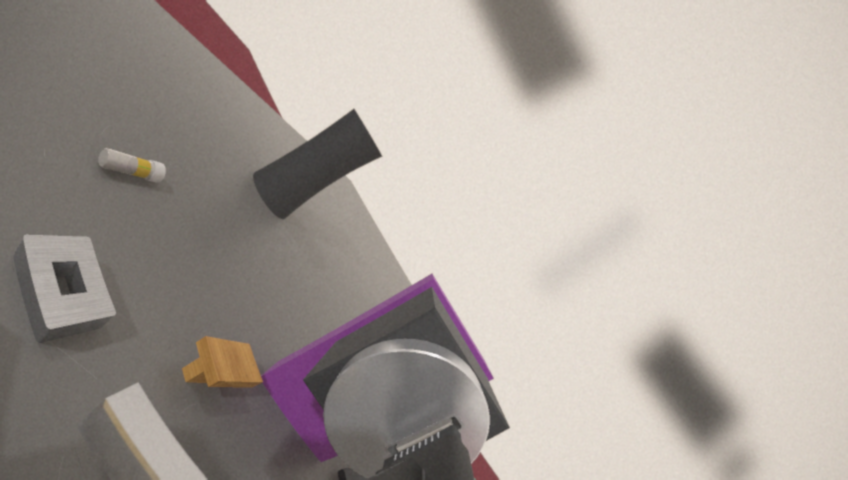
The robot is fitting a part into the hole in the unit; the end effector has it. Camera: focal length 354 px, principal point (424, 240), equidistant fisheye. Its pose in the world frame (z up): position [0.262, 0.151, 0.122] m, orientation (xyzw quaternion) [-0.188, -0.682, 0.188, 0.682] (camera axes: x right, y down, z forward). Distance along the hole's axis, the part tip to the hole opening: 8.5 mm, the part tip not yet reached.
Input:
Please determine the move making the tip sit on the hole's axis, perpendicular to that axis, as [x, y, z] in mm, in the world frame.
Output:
[0.0, 1.6, 0.0]

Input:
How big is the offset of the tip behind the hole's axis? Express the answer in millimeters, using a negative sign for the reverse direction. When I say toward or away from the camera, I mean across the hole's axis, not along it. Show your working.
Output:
Tip at (421, 448), hole at (424, 438)
Gap along the axis ≈ 8.5 mm
Pushed straight in, it lands at (421, 435)
Its miss has a component of 3.1 px toward the viewer
Scale that way ≈ 2.32 px/mm
Offset = 3.1 / 2.32 = 1.3 mm
Final answer: -1.3

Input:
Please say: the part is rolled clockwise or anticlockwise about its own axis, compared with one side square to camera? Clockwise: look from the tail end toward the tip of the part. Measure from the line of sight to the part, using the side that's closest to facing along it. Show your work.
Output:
Across its tip, its midline runs from (387, 465) to (457, 429)
Square to the camera, that would run from (379, 446) to (463, 449)
So it's rolled about 35° anticlockwise
Final answer: Anticlockwise

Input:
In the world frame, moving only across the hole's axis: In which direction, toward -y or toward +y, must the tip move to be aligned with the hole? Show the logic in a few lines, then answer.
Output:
Move to the right ≈ 0.8 mm, along [0.00, 0.52, 0.86]
Move away from the viewer ≈ 1.3 mm, along [0.00, 0.86, -0.52]
y: 0.8 × 0.52 + 1.3 × 0.86 = 1.5 mm
Final answer: +y

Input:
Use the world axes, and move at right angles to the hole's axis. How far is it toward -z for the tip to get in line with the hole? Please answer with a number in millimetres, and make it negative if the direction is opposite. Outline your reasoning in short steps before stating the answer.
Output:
Move to the right ≈ 0.8 mm, along [0.00, 0.52, 0.86]
Move away from the viewer ≈ 1.3 mm, along [0.00, 0.86, -0.52]
z: 0.8 × 0.86 + 1.3 × -0.52 = 0.0 mm
Final answer: 0.0

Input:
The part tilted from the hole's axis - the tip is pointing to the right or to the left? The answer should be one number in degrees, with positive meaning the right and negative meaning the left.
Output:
1

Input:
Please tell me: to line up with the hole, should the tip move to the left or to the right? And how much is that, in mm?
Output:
0.8 mm right

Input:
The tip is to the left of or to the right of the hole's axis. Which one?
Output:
Left

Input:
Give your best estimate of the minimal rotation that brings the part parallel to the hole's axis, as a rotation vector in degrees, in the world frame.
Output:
[0, 0, 1]

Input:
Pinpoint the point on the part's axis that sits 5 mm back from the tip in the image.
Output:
(421, 457)

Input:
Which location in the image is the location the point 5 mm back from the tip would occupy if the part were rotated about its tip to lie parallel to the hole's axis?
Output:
(421, 457)
